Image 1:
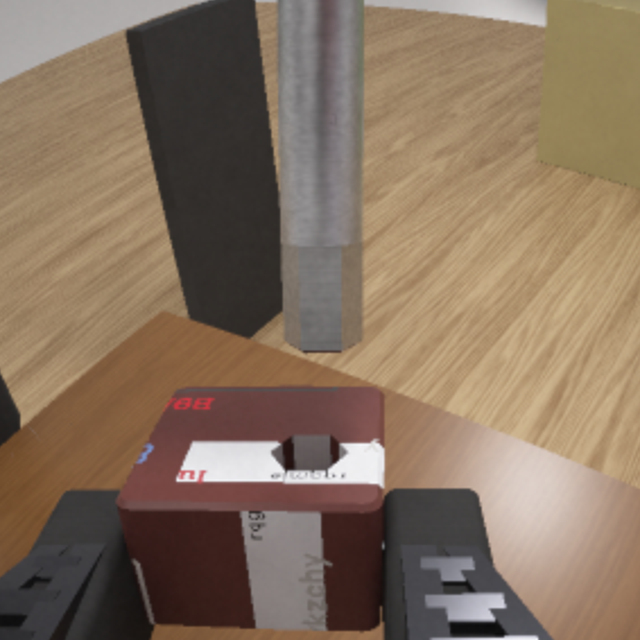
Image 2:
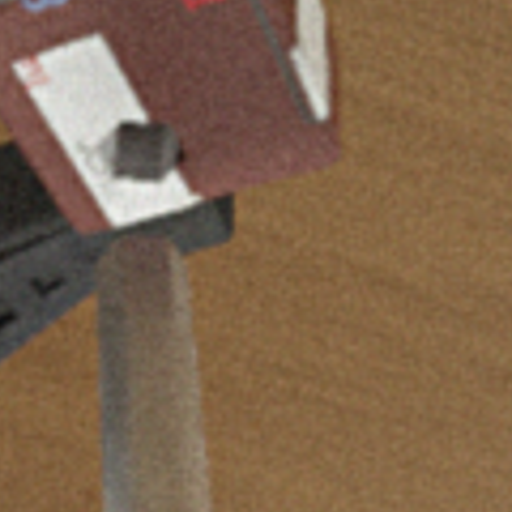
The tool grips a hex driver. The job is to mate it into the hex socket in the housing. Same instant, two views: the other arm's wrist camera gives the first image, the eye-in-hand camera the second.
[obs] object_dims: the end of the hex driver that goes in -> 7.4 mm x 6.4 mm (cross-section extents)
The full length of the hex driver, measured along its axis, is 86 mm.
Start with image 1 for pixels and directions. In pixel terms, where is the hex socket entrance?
(308, 452)
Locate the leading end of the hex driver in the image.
(323, 344)
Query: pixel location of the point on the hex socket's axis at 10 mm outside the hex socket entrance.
(304, 363)
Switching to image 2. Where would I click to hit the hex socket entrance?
(140, 152)
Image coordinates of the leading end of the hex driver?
(140, 262)
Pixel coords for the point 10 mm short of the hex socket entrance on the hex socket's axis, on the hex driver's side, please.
(132, 231)
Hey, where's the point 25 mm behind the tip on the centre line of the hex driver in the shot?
(157, 503)
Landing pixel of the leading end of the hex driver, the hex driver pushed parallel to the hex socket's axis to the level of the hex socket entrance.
(149, 167)
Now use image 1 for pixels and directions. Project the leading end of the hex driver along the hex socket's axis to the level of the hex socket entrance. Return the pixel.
(326, 452)
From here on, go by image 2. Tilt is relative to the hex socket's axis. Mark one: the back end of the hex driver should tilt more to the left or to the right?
left
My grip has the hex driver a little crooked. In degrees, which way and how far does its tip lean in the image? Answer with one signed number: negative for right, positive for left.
6°
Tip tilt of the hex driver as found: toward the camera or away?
As found, the tip is tilted 3° away from the camera.
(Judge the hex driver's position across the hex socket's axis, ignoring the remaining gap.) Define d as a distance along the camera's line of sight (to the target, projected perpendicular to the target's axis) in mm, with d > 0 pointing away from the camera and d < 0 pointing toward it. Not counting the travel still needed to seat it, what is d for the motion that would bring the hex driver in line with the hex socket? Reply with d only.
-1.6
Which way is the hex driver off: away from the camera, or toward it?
away
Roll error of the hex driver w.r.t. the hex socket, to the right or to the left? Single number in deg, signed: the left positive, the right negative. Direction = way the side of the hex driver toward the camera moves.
2
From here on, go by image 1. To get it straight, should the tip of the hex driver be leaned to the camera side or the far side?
Lean it 6° to the far side.
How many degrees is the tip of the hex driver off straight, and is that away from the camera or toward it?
6°, toward the camera
